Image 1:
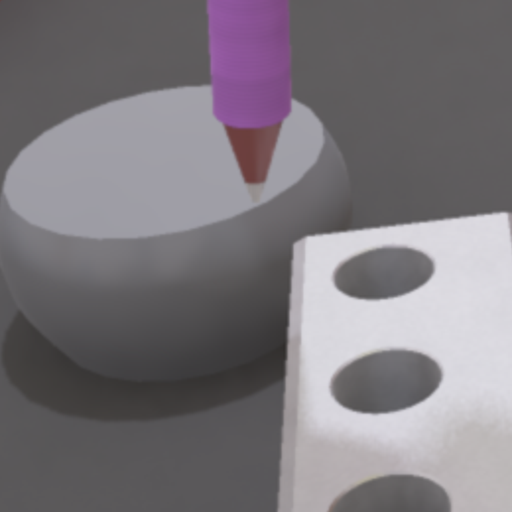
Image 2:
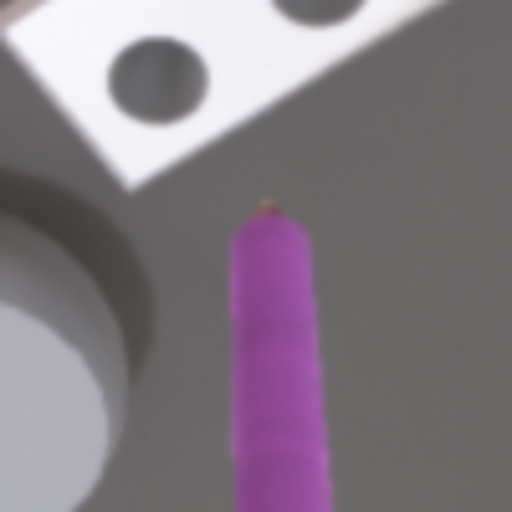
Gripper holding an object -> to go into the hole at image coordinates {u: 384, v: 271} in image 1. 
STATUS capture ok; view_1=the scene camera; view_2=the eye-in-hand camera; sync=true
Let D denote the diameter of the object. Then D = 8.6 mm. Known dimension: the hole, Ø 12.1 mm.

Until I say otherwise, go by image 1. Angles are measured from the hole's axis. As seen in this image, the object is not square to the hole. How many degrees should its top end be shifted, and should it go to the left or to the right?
6 degrees, to the left

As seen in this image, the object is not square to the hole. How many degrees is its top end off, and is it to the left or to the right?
6 degrees, to the right

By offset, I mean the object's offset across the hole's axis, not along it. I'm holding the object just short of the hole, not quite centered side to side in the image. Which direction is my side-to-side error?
Leftward.

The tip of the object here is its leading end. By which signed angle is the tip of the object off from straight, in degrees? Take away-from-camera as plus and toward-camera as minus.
+2°

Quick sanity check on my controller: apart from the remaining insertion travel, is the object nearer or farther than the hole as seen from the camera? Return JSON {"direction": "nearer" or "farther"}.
{"direction": "nearer"}
